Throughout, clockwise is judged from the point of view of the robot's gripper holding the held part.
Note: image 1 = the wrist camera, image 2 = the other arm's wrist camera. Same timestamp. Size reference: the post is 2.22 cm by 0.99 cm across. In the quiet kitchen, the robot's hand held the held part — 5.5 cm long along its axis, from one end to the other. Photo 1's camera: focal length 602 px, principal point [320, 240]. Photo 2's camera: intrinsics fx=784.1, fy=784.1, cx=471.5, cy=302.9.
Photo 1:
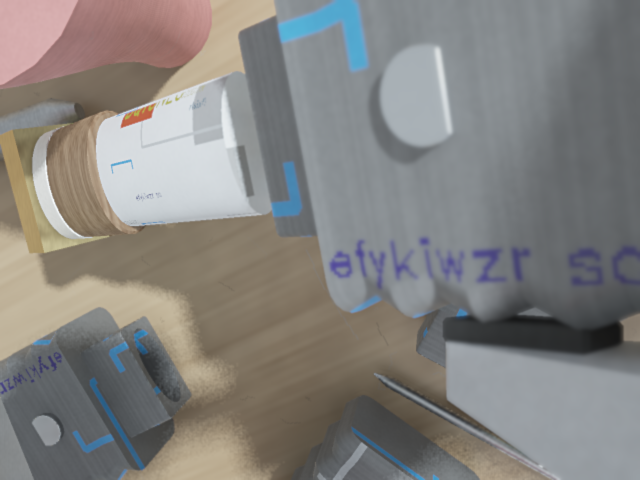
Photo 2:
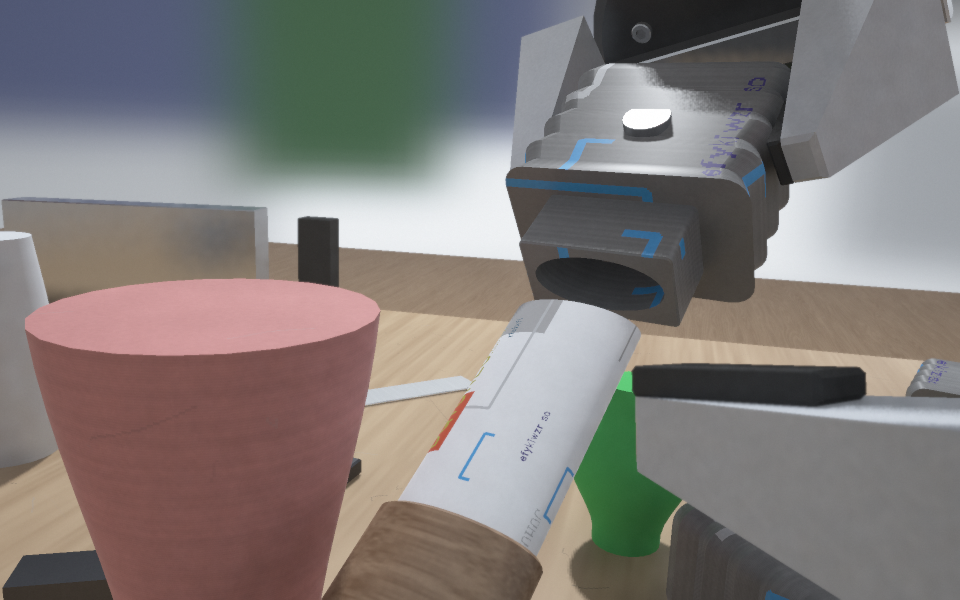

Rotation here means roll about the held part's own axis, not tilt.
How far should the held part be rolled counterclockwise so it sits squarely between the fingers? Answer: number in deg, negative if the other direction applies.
-15.2
